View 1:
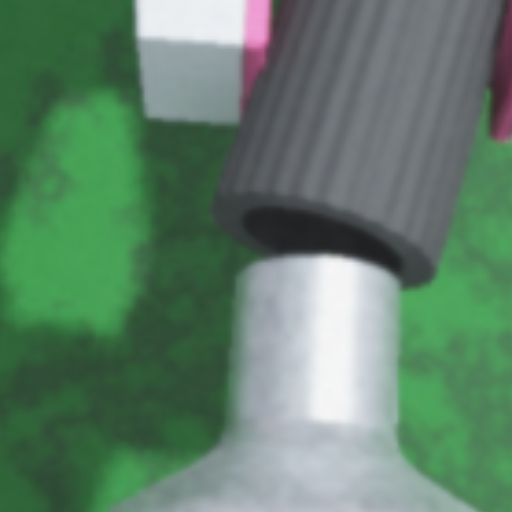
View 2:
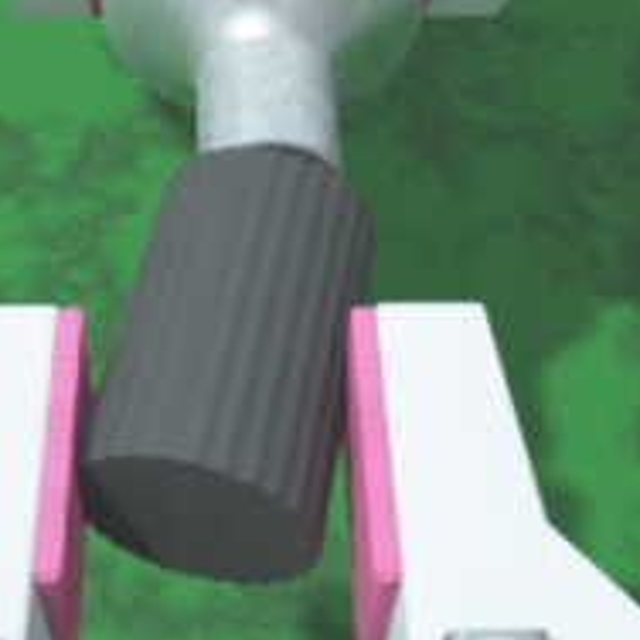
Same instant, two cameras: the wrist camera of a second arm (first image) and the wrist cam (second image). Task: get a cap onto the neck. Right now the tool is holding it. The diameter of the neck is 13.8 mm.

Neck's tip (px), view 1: [318, 281]
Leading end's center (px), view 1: [322, 244]
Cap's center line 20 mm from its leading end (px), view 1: [384, 42]
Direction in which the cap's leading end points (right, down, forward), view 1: [-0.29, 0.89, -0.36]
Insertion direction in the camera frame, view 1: [-0.06, 0.92, -0.38]
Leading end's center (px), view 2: [269, 216]
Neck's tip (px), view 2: [269, 187]
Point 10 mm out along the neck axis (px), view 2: [273, 279]
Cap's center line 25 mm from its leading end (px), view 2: [204, 472]
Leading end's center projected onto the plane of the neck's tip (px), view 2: [267, 187]
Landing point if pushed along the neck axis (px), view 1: [320, 281]
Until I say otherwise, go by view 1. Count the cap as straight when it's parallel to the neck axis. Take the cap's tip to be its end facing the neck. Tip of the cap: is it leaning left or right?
Left.
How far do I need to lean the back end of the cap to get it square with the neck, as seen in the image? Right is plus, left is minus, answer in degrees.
-14°
